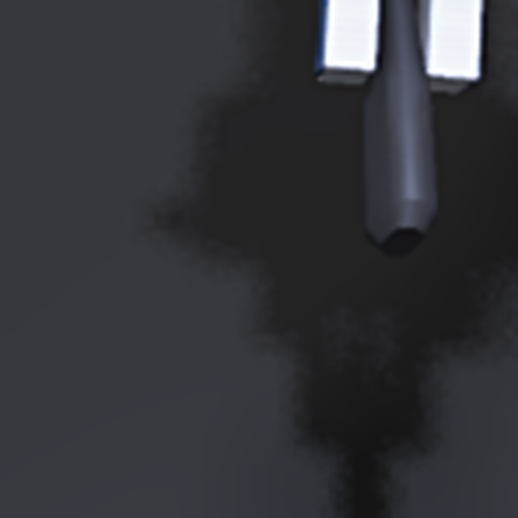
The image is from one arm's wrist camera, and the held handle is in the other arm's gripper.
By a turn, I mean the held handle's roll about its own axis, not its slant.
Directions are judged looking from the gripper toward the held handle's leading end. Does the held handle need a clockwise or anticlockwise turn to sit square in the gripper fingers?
clockwise
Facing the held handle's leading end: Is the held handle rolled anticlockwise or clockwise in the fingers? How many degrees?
clockwise, 25 deg
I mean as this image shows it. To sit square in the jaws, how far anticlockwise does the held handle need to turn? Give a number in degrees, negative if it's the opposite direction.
25
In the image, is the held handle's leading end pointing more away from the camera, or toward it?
toward
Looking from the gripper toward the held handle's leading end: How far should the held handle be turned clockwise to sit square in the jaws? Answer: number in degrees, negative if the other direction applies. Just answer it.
25
